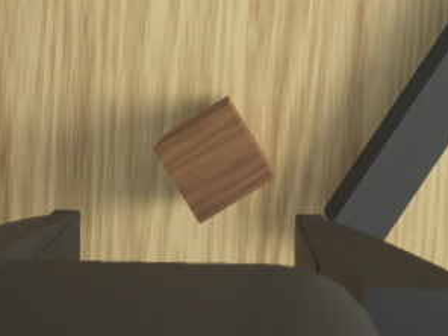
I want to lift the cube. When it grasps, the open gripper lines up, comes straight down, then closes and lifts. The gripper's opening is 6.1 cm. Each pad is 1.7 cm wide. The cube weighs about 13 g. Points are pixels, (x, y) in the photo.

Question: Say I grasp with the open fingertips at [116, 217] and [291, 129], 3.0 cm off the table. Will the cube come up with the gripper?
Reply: No.
